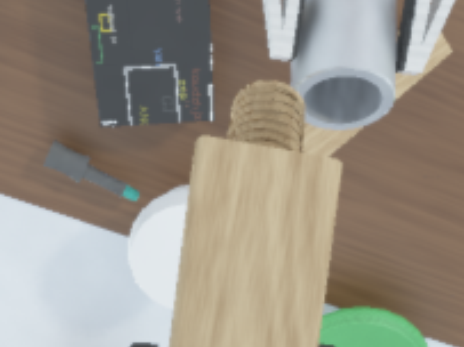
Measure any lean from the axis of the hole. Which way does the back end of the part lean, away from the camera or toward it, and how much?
Toward the camera, 11 degrees.
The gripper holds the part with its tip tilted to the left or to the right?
The tip is tilted to the right.
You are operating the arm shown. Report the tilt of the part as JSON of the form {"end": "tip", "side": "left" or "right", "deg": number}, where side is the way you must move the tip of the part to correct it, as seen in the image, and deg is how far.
{"end": "tip", "side": "left", "deg": 3}
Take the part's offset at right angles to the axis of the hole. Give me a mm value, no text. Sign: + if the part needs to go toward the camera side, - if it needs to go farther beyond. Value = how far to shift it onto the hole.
-6.4
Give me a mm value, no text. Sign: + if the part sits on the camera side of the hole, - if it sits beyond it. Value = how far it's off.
6.4
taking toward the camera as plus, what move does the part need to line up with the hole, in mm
-6.4 mm
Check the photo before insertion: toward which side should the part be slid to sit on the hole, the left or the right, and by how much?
The right, 15.5 mm
